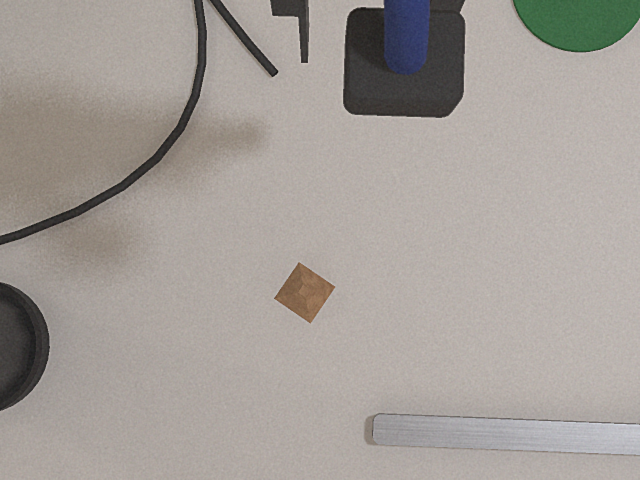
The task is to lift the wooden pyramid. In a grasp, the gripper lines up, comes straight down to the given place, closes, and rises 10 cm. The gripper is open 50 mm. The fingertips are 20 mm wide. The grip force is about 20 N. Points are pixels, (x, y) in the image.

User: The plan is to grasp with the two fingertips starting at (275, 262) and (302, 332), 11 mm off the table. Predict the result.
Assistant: It slips out of the fingers as they lift.
